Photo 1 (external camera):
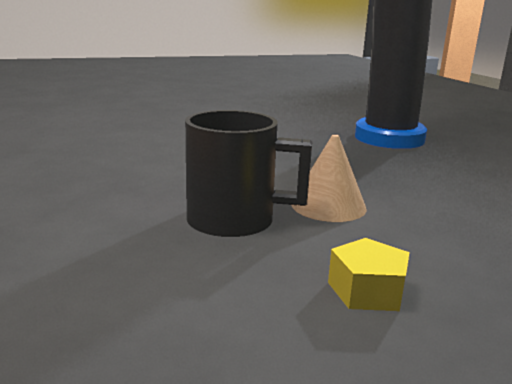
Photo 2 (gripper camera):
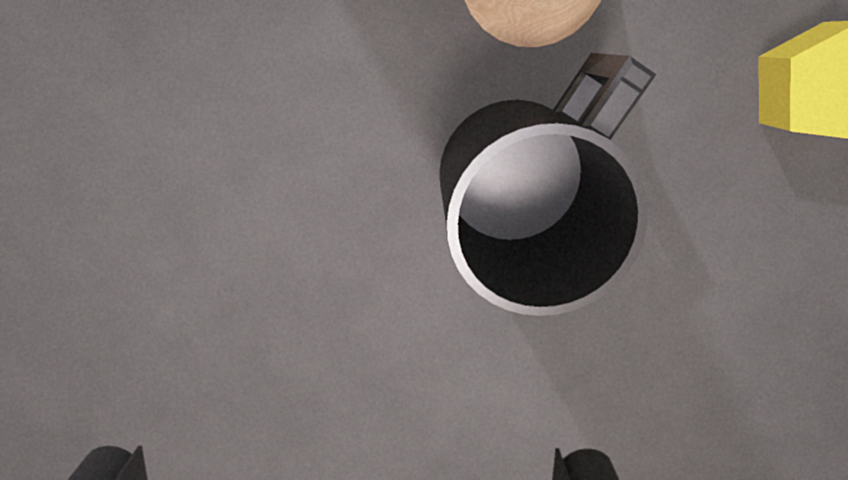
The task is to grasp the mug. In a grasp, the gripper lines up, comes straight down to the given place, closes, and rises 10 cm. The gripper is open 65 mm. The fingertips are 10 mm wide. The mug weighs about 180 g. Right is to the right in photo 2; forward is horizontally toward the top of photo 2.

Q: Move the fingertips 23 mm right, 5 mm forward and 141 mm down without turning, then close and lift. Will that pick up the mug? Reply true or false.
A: true

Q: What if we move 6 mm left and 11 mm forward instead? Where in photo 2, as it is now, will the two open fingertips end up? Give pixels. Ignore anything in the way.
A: [94, 412] and [517, 415]
